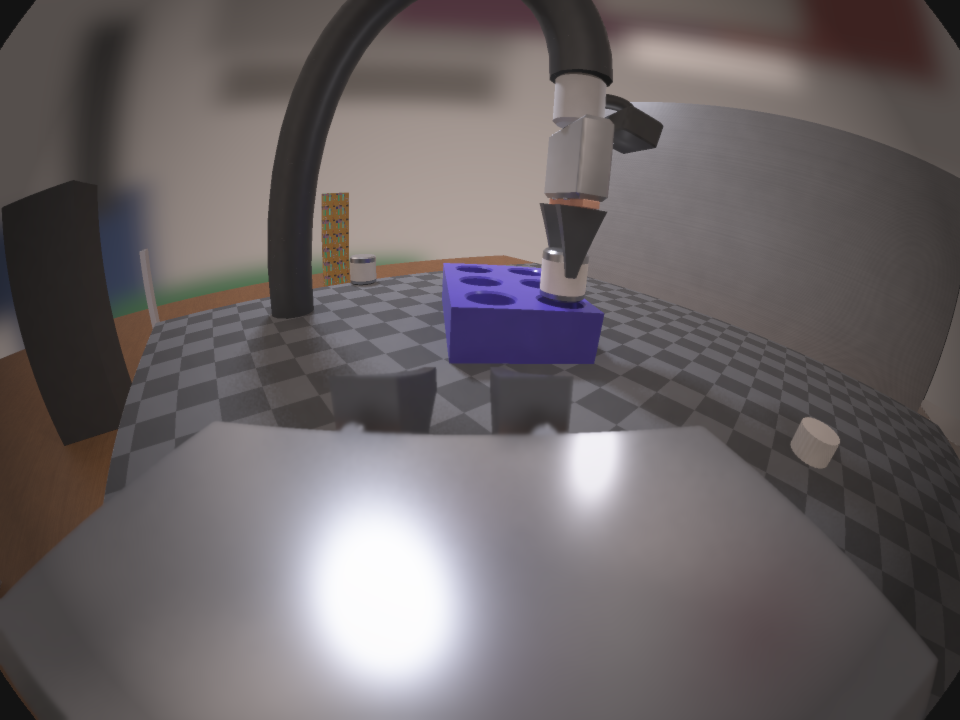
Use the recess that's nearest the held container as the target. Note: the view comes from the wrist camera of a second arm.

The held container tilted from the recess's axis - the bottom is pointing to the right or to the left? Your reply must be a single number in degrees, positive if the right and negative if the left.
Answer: +2

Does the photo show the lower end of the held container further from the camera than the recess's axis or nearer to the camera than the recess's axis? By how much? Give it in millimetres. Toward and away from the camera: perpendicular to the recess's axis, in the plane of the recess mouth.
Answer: Hard to tell from this view: somewhere between 7 mm nearer and 8 mm further. I'd look again from closer, or from another side.

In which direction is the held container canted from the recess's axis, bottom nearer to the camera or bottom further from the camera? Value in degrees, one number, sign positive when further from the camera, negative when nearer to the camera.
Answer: +1
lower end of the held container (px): [561, 297]
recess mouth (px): [561, 300]
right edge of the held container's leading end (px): [581, 299]
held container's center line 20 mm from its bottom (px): [564, 275]
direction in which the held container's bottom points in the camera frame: [-0.03, 0.90, 0.43]
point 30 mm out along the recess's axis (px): [565, 267]
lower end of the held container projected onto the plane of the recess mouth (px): [561, 300]
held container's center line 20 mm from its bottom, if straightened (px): [564, 275]
